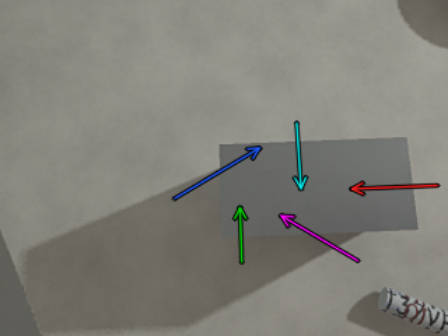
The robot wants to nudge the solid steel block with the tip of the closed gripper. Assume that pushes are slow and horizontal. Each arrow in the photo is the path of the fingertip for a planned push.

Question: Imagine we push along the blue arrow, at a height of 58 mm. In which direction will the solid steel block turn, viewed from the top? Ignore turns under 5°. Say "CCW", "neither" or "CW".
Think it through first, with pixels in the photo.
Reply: The push goes from (174, 198) to (259, 148).
In the photo, it goes mostly right.
The center of mass is at (306, 191). Projected to the push's height, it's at (310, 189).
The push's line passes above the center of mass.
Pushing right, above the center of mass, turns it clockwise.
Answer: CW
